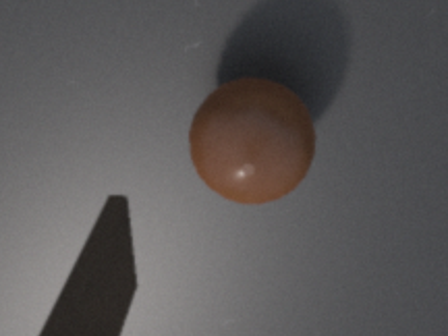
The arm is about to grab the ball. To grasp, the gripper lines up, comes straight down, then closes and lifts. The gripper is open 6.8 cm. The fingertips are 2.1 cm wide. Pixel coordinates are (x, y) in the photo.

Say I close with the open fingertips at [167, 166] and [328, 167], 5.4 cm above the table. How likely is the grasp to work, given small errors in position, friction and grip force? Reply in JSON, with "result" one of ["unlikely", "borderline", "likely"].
{"result": "unlikely"}
